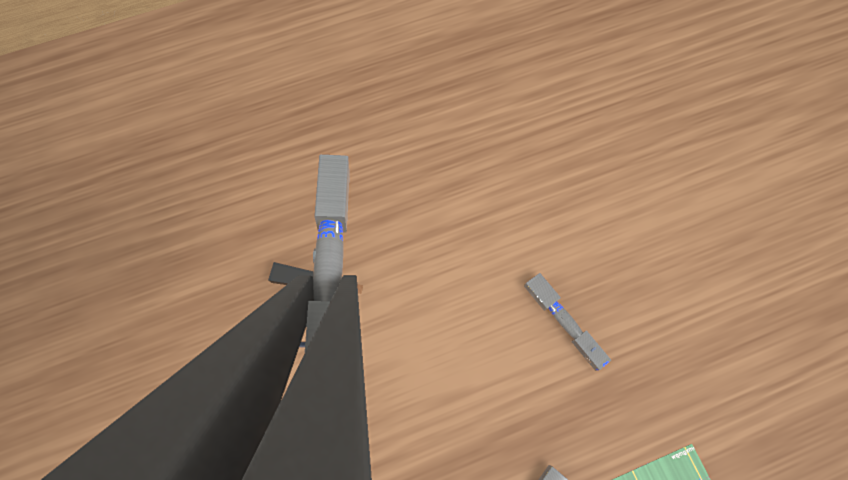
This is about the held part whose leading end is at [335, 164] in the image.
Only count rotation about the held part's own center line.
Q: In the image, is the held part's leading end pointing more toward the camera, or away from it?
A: Away
